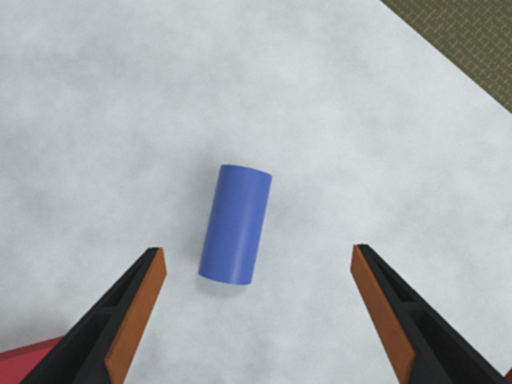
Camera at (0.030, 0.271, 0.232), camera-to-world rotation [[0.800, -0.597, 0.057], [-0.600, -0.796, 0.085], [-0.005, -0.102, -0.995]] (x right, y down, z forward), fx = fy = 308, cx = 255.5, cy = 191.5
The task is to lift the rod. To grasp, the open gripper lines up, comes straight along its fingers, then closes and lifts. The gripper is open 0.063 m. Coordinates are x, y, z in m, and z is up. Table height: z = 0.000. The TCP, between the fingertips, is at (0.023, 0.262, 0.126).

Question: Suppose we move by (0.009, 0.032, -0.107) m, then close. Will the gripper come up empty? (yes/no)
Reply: no

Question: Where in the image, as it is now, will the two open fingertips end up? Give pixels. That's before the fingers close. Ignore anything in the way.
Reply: (195, 197) and (286, 195)
